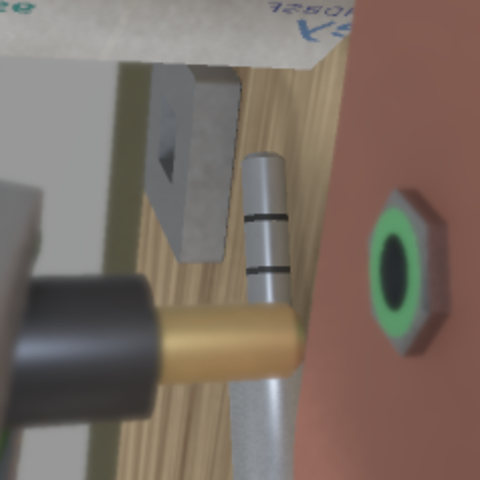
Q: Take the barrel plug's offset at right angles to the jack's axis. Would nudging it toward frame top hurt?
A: No

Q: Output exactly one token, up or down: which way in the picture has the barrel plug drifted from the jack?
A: down

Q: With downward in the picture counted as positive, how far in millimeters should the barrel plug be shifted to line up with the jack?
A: -4.8 mm

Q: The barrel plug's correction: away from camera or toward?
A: Away from the camera.

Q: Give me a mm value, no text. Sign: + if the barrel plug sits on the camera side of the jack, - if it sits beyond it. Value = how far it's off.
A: 3.6

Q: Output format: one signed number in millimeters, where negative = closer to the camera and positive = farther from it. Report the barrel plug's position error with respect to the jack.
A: -3.6
